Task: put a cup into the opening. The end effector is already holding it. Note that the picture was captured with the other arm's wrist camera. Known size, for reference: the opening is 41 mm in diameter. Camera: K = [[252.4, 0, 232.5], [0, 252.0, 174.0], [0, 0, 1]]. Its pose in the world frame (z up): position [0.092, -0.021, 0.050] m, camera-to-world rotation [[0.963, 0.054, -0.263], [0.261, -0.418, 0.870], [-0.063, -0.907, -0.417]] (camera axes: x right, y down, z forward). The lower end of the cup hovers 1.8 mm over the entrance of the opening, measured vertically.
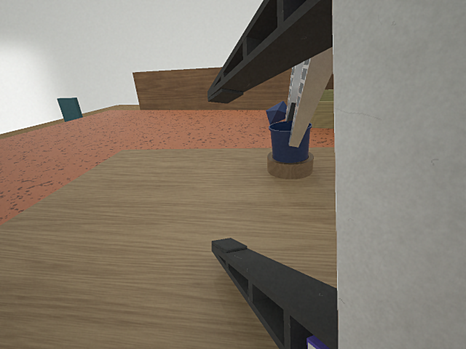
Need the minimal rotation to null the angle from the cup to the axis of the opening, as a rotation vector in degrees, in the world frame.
[0, 2, 0]
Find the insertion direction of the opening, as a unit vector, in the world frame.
[0.00, 0.00, -1.00]
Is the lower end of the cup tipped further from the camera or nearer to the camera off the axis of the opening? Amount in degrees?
0°
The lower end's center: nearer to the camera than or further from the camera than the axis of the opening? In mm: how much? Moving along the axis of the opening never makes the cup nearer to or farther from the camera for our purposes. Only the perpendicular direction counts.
Hard to tell from this view: somewhere between 11.0 mm nearer and 3.0 mm further. A closer look or another angle would help.
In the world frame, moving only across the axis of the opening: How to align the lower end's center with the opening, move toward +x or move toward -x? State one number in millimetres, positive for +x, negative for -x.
-0.5
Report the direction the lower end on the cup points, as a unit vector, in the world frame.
[0.04, 0.00, -1.00]
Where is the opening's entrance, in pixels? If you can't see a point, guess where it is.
(290, 155)
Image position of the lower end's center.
(290, 156)
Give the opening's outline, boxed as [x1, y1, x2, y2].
[271, 149, 308, 162]
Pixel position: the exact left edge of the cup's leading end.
(272, 156)
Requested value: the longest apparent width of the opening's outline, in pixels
37
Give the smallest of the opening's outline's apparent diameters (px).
13
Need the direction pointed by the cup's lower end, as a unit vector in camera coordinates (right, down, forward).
[0.10, 0.91, 0.41]
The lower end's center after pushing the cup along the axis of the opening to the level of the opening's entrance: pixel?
(290, 157)
